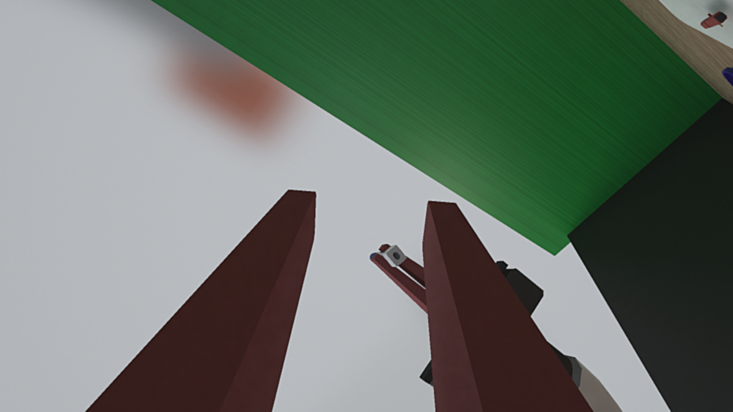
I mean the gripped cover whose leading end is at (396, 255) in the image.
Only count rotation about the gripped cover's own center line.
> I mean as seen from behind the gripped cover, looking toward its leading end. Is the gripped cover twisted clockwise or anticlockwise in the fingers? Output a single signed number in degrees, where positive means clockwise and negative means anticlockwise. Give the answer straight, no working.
-12
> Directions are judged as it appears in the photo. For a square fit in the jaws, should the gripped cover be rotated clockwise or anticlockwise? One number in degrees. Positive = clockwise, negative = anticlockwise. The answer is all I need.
-12
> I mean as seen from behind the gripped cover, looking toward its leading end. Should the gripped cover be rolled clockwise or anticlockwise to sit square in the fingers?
Clockwise
